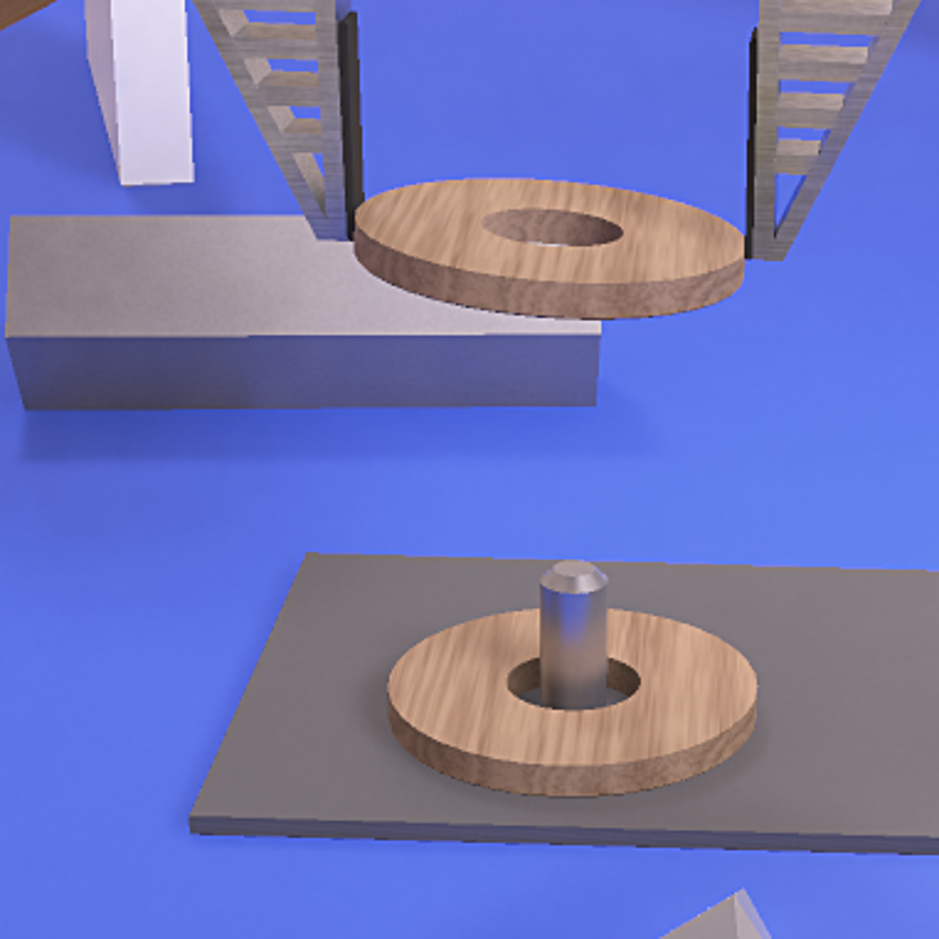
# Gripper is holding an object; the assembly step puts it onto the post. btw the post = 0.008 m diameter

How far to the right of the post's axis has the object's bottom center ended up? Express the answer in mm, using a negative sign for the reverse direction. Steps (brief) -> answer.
Bottom at (549, 262), post at (574, 568)
Gap along the axis ≈ 37.1 mm
Pushed straight on, it lands at (549, 562)
Its miss has a component of 24.8 px to the left
Scale that way ≈ 8.42 px/mm
Offset = 24.8 / 8.42 = 2.9 mm
So: -2.9

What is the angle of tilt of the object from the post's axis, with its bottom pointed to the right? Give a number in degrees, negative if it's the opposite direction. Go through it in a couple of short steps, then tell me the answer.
Bottom at (549, 262)
10 mm back along its center line: (555, 177)
If it were straight, that would be at (550, 177)
The difference has a component of 5.9 px to the right
At about 8.88 px/mm, that's 5.9 / 8.88 = 0.7 mm
Its top leans asin(0.7 / 10) = 4° that way, so its bottom points to the left
So: -4
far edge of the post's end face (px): (574, 560)
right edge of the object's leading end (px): (742, 276)
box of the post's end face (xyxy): [553, 560, 594, 576]
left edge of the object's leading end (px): (354, 248)
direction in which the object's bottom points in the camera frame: [-0.09, 0.94, 0.34]
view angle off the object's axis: 74°
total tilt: 4°
